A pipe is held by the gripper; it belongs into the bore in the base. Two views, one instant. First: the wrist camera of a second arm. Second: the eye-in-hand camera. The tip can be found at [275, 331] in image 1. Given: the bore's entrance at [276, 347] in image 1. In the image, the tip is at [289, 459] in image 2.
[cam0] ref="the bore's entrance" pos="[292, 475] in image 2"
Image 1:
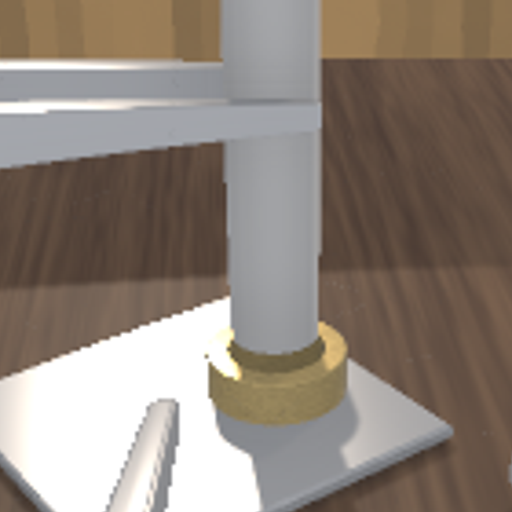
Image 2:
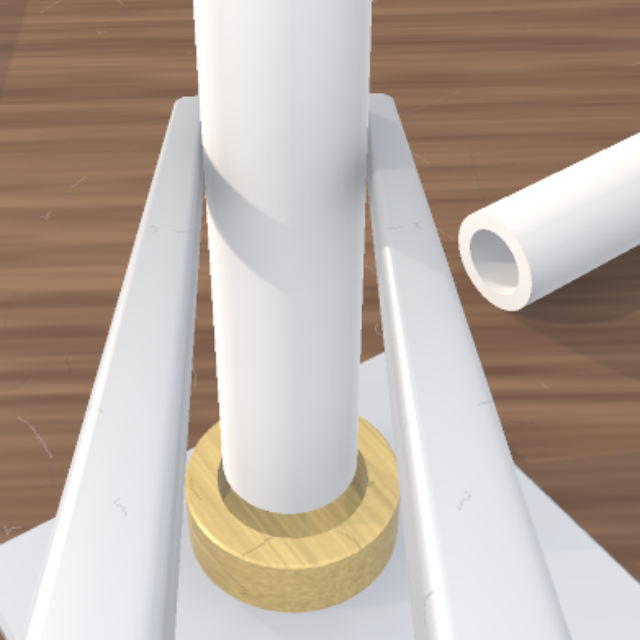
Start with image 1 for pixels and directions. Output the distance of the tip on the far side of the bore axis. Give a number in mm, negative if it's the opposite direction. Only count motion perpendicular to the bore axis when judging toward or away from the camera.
0.4
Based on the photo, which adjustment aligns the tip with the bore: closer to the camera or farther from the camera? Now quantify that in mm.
closer, 0.4 mm
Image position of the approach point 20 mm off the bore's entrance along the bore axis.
[274, 272]
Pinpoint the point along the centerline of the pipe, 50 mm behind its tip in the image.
[271, 132]
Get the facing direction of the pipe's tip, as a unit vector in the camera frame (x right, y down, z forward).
[-0.02, 0.81, 0.59]
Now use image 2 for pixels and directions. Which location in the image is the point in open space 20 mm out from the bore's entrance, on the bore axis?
[291, 385]
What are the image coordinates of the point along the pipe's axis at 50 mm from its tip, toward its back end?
[285, 202]
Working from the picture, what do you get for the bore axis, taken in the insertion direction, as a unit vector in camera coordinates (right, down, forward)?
[0.01, 0.81, 0.59]
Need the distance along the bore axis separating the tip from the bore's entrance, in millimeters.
4.0 mm
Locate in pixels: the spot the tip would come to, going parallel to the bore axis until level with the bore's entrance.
[290, 476]
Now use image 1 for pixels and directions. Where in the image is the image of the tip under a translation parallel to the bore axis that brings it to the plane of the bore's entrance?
[275, 346]
